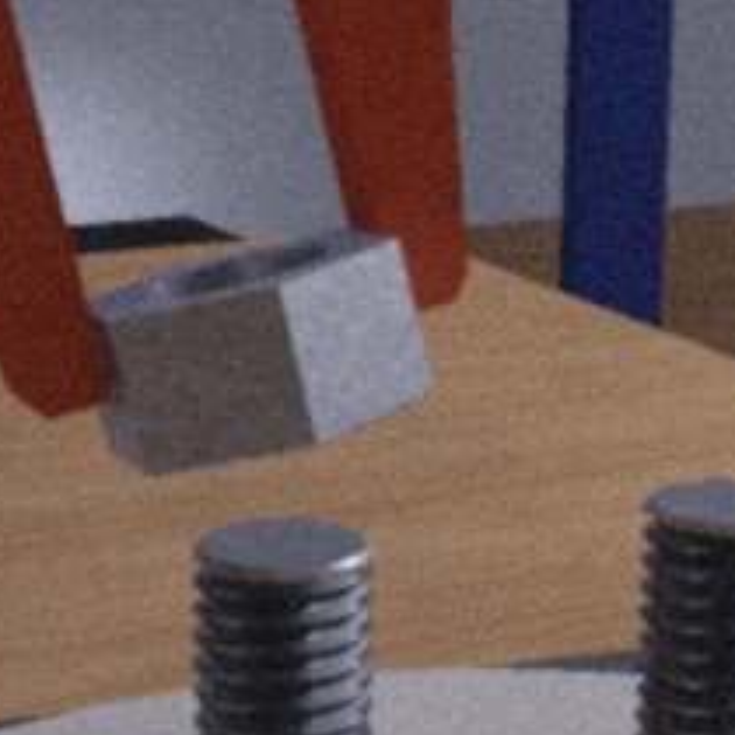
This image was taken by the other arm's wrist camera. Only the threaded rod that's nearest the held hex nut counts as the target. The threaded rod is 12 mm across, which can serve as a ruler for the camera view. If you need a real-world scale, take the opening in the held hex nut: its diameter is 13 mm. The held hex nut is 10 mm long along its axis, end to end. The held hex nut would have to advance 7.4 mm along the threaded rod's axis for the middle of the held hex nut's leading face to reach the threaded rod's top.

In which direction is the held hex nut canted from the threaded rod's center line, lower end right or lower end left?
right
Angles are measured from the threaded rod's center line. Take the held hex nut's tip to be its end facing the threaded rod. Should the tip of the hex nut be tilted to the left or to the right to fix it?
The tip should be tilted to the left.
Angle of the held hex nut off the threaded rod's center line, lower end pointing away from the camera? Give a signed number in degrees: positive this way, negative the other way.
-4
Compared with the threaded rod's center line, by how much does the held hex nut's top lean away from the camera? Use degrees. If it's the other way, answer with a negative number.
4
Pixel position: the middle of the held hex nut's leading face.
[269, 425]
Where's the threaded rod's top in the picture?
[282, 542]
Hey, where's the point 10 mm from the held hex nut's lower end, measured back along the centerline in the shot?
[231, 276]
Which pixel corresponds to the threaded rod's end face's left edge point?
[194, 542]
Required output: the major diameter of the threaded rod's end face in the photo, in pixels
177
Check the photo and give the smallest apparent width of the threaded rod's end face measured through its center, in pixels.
54
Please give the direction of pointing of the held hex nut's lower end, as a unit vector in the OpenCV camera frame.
[0.24, 0.95, 0.21]
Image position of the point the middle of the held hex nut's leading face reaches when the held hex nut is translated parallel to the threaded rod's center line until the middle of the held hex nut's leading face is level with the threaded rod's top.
[269, 535]
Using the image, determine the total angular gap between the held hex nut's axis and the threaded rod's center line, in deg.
14
